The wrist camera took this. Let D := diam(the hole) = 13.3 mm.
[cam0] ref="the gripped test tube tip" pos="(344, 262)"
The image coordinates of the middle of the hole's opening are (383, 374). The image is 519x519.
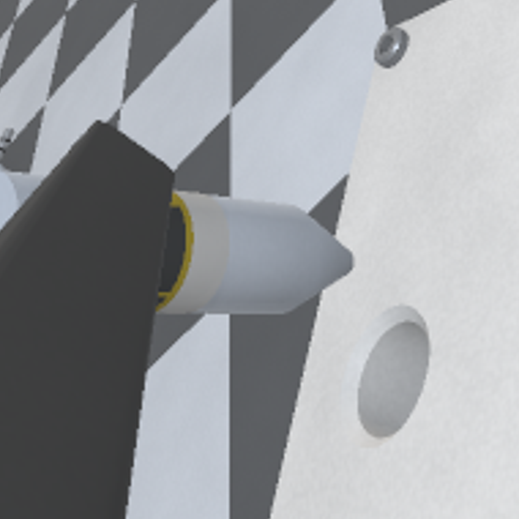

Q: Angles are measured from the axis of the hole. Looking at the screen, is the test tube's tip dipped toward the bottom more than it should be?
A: No
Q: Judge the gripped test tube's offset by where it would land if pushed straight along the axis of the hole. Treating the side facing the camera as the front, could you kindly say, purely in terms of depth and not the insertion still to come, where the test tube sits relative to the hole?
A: Behind it
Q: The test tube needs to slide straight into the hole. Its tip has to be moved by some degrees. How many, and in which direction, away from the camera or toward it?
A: 17.0 degrees, toward the camera.
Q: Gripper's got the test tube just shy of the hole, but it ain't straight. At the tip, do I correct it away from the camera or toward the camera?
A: Toward
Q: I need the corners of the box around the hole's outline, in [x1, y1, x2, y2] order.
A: [348, 317, 420, 434]
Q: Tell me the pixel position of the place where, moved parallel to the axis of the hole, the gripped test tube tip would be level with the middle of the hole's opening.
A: (368, 273)
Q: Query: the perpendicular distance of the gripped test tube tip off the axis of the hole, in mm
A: 15.4 mm
